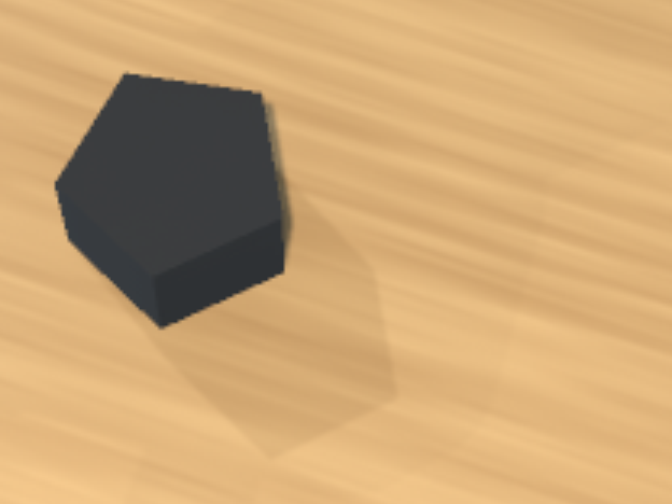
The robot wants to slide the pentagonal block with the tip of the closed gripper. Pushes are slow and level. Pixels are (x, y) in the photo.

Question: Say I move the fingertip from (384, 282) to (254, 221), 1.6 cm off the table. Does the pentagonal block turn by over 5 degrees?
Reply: No
